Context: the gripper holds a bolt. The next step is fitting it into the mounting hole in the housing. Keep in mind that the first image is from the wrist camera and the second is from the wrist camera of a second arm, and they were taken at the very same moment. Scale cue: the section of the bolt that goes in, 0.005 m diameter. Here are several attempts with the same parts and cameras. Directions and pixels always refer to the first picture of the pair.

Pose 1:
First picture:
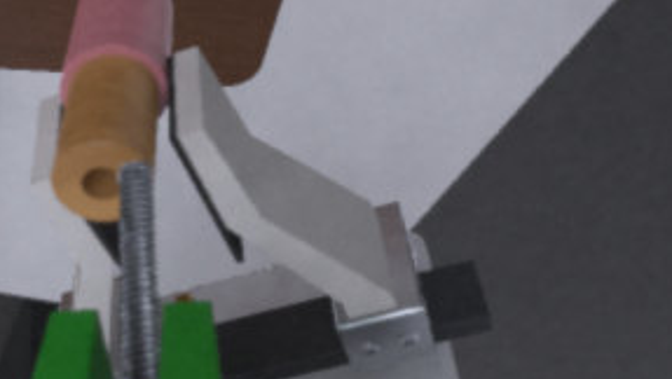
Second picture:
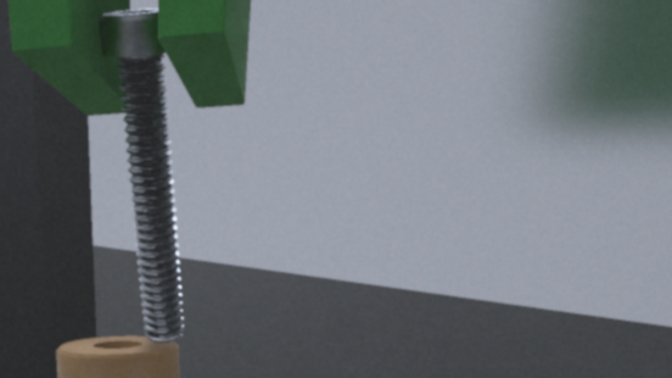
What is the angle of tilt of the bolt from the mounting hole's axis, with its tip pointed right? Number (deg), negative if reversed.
-6
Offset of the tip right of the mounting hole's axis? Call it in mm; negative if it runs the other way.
+4.5
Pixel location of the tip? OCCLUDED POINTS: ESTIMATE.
(136, 169)

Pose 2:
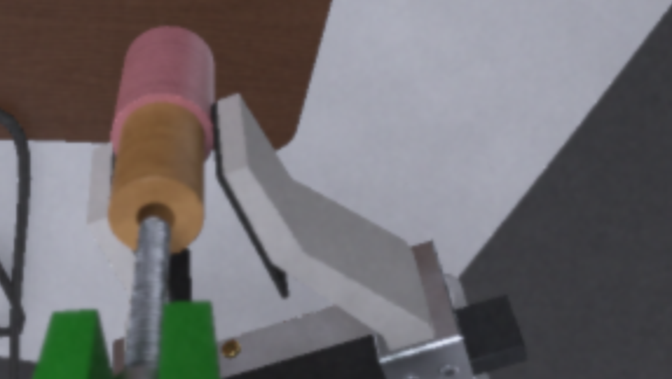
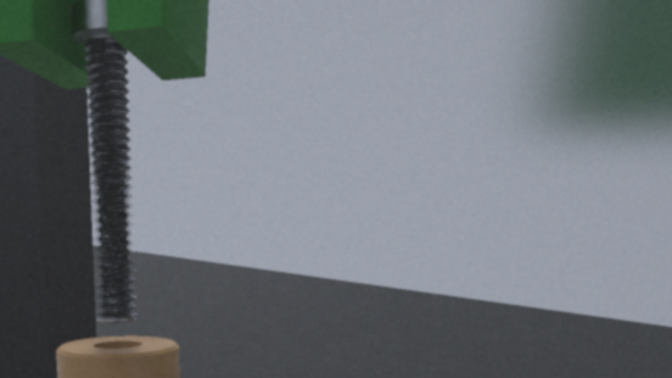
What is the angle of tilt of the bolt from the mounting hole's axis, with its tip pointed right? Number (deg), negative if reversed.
0
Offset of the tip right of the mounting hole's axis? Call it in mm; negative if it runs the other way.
0.0
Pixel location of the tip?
(154, 230)

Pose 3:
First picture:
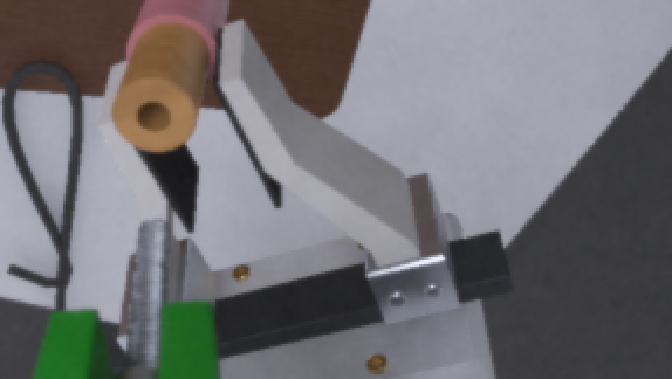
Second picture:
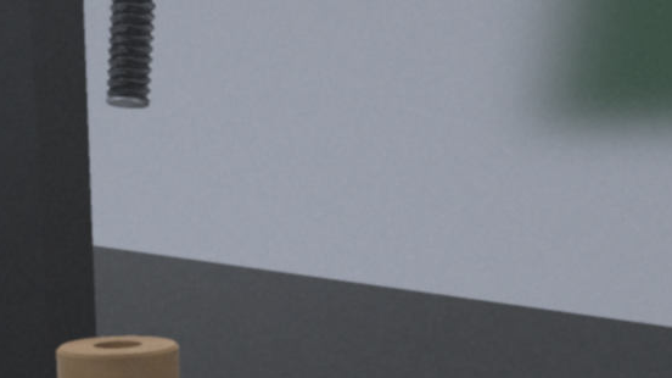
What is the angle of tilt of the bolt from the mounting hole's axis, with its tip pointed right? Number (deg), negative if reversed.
-5
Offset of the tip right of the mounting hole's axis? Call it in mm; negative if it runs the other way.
+4.7
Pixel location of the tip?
(154, 230)

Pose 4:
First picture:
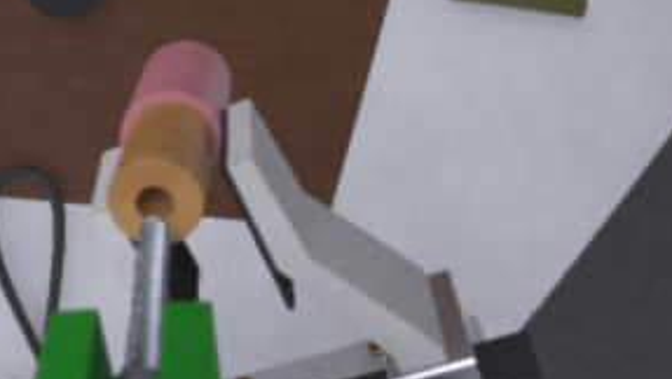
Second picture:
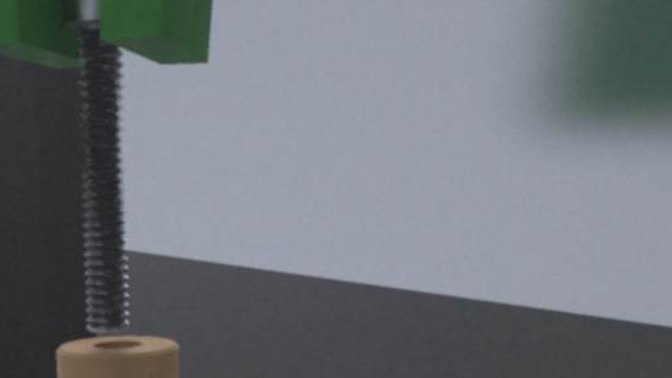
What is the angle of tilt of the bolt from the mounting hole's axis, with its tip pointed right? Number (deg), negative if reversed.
-5
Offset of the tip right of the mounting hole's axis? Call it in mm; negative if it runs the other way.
+0.9
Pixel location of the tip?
(154, 230)

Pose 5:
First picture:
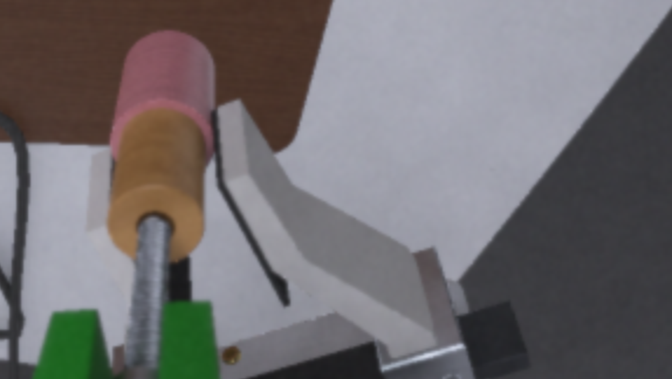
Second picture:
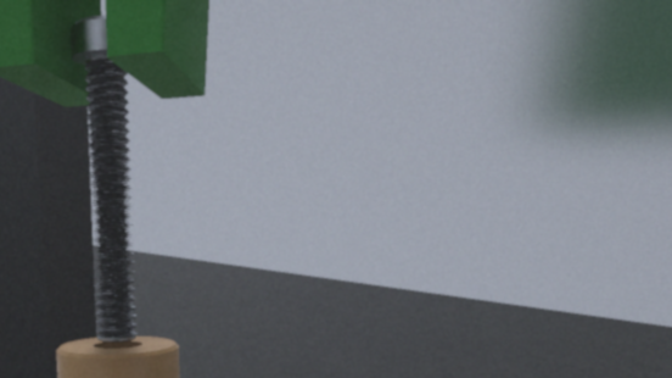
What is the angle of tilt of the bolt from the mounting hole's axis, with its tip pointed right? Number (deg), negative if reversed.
0
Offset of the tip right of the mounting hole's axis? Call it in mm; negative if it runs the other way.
-0.1
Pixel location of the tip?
(154, 230)

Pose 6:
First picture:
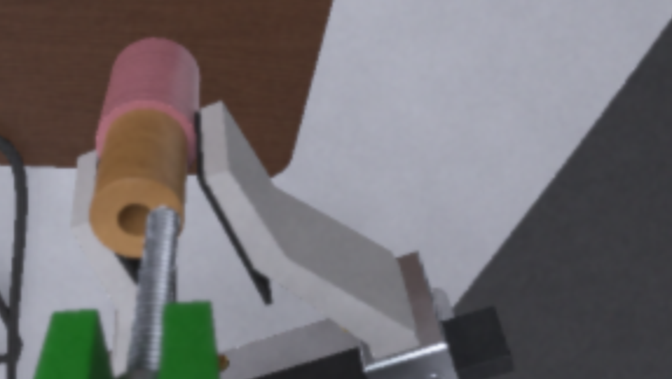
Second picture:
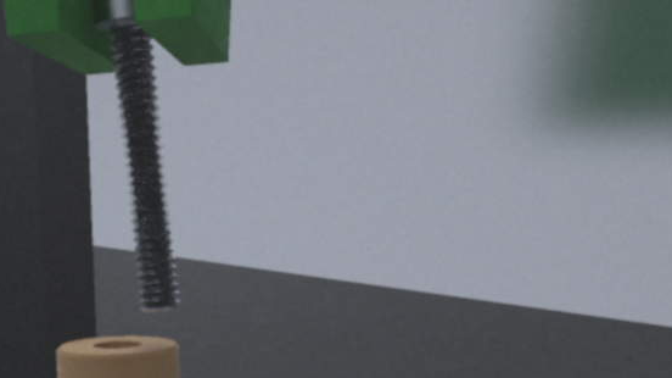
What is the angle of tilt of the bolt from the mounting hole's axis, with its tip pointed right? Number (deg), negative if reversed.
+1
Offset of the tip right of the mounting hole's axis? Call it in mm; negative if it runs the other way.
+4.1
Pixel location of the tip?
(164, 218)
